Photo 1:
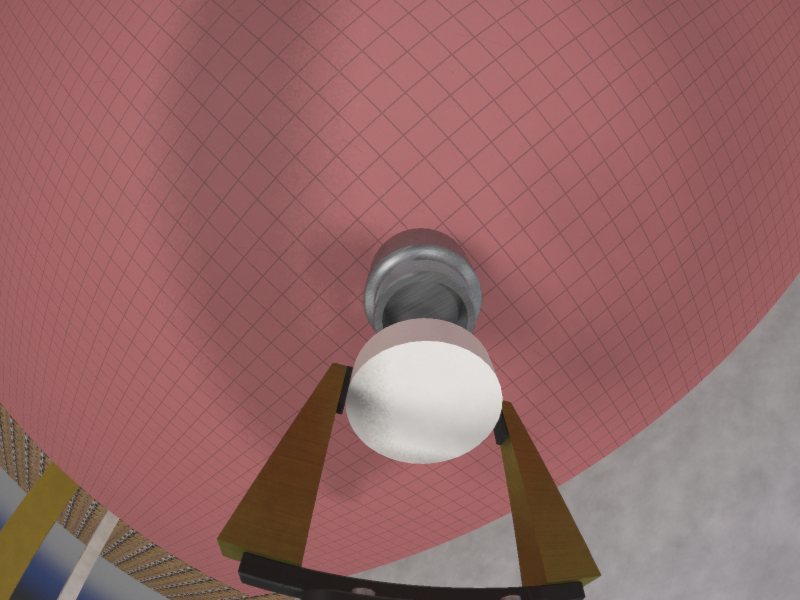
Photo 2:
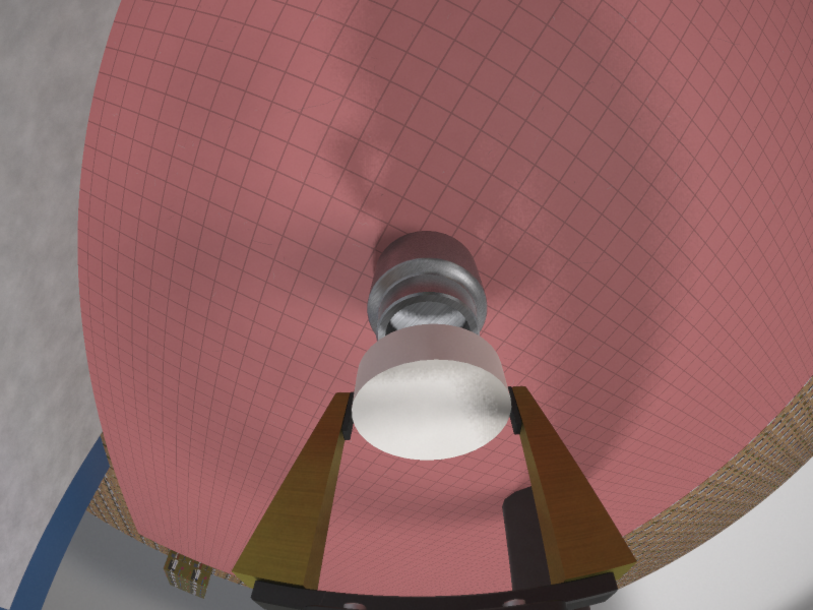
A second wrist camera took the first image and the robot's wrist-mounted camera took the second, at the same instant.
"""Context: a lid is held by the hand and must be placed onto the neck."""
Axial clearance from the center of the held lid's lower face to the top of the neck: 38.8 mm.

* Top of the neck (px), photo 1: (425, 321)
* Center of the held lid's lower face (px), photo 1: (423, 382)
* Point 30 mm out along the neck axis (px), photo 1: (428, 354)
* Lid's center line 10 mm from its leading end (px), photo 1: (423, 397)
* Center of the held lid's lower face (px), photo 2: (429, 381)
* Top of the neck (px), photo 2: (428, 338)
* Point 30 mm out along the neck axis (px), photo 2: (429, 381)
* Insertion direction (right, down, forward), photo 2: [0.03, -0.52, 0.85]
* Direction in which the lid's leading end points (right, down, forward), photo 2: [0.01, -0.56, 0.83]
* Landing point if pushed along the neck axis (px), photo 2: (428, 324)
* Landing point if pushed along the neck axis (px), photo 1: (419, 335)
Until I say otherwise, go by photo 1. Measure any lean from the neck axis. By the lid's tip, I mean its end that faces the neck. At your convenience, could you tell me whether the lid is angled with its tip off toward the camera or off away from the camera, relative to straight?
Away
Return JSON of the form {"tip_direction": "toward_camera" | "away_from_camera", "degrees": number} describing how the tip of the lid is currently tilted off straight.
{"tip_direction": "away_from_camera", "degrees": 3}
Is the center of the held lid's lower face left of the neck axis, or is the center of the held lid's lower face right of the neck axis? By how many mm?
3.2 mm left
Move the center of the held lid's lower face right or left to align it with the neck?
Right
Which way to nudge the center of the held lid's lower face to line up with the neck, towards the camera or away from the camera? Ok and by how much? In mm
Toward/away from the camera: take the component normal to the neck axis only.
7.4 mm towards
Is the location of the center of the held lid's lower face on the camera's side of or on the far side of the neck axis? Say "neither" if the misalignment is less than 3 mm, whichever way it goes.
Far side
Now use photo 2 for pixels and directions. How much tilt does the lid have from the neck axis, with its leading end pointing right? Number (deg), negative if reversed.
-1
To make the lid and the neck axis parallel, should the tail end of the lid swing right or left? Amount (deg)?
1 deg left
